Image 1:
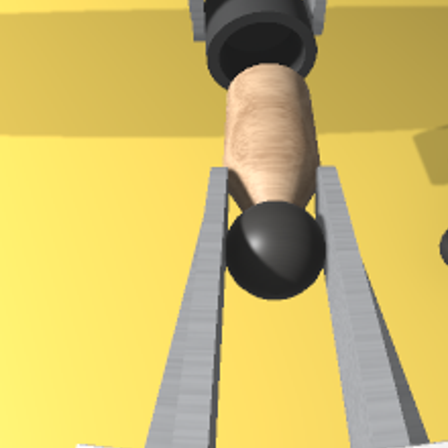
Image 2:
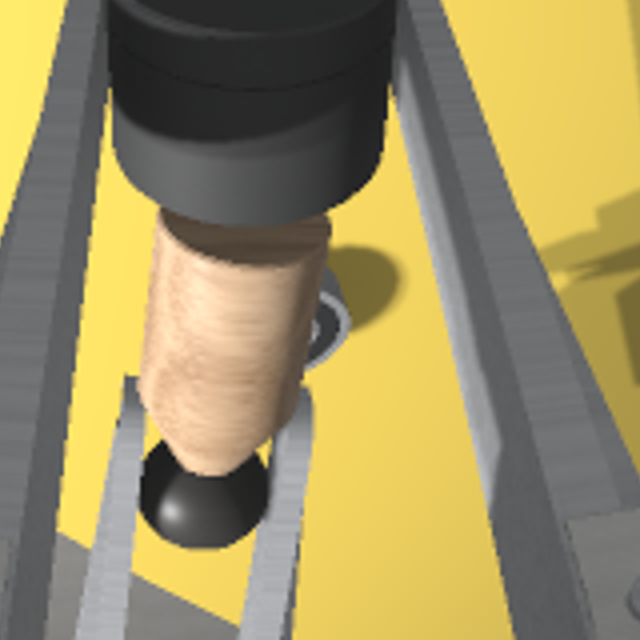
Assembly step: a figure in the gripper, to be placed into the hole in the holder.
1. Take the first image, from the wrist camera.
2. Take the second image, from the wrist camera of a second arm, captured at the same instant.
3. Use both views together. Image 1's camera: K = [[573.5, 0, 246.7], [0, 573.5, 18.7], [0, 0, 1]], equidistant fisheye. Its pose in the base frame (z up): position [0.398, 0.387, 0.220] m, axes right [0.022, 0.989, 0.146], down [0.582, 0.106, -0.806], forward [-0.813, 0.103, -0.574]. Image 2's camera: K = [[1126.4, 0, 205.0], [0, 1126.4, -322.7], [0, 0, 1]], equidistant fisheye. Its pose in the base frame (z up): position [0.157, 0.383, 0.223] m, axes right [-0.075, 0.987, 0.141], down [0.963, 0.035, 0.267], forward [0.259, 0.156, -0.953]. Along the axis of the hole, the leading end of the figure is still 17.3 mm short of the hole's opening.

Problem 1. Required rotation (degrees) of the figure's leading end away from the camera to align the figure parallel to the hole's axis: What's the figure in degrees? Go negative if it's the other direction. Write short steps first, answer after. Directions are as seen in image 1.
If it were straight, the figure would be seen about 45° from end-on
It's seen about 35° from end-on
Its rear end leans 45 - 35 = 10° toward the camera, so its leading end points away from the camera
Answer: -10
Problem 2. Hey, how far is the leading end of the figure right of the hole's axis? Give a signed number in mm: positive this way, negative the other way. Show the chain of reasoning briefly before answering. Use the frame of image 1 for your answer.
Leading end at (268, 98), hole at (262, 57)
Gap along the axis ≈ 17.3 mm
Pushed straight in, it lands at (262, 62)
Its miss has a component of 1.2 px left
Scale that way ≈ 3.04 px/mm
Offset = 1.2 / 3.04 = 0.4 mm
Answer: -0.4
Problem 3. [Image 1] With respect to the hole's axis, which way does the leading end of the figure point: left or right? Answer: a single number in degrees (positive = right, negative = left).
+4
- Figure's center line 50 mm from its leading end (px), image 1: (273, 217)
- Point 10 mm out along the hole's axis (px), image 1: (266, 77)
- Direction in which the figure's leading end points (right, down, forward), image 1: [0.01, -0.45, 0.89]
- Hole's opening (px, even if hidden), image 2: (248, 136)
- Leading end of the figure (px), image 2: (245, 216)
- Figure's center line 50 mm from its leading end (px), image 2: (209, 449)
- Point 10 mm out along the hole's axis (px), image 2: (247, 190)
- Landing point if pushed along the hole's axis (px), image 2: (247, 126)
